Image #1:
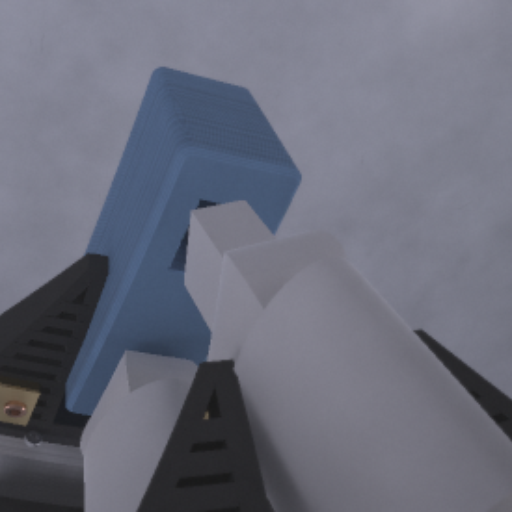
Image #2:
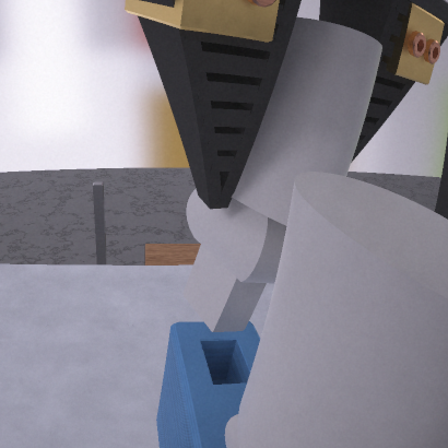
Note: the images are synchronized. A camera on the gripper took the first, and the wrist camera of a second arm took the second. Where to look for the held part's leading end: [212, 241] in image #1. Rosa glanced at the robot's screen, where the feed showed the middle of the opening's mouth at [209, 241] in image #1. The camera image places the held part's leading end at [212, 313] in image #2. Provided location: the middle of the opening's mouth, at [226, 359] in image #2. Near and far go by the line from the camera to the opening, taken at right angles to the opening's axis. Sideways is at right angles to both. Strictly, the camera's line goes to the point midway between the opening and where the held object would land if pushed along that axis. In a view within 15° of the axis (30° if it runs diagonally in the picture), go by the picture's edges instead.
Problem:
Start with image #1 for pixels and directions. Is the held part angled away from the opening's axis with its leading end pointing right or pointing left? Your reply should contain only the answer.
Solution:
left
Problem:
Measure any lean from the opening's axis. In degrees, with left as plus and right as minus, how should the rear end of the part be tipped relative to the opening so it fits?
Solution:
+11°
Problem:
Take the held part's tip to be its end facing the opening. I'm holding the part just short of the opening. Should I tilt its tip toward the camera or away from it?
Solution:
Away from the camera.
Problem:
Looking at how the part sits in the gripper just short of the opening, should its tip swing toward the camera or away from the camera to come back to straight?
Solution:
Its tip should swing 7° away from the camera.
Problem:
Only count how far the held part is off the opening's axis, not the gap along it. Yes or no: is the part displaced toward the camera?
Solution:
Yes
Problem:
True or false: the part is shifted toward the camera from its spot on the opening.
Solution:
True
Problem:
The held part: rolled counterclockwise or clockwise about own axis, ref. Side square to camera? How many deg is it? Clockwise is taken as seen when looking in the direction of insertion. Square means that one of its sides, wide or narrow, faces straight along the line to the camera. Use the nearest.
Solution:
clockwise, 30°
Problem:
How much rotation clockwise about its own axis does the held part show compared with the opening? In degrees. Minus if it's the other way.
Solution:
-17
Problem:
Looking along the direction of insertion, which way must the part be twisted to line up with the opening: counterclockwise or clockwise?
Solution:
clockwise
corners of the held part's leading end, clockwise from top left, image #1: [191, 210], [241, 200], [231, 268], [184, 279]
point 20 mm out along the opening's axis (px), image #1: [229, 304]
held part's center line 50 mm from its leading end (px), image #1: [352, 447]
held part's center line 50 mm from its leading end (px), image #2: [279, 129]
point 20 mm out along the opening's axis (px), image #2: [240, 297]
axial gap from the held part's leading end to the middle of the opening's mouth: 11 mm
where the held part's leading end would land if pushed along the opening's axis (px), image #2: [206, 344]
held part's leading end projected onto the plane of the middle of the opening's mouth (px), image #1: [202, 209]
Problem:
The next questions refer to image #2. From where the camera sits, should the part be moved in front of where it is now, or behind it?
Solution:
in front
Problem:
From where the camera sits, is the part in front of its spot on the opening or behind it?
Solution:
behind
